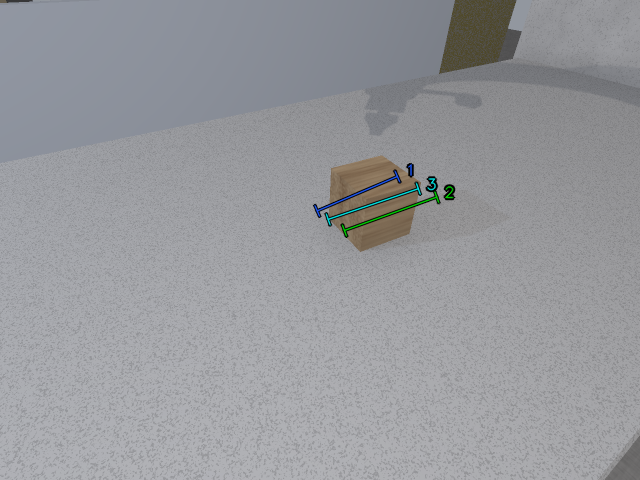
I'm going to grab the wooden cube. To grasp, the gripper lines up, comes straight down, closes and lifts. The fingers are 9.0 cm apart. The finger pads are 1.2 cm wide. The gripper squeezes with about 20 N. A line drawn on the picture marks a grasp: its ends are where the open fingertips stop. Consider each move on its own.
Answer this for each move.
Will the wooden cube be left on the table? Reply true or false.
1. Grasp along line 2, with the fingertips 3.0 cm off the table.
false
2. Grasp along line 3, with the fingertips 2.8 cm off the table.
false
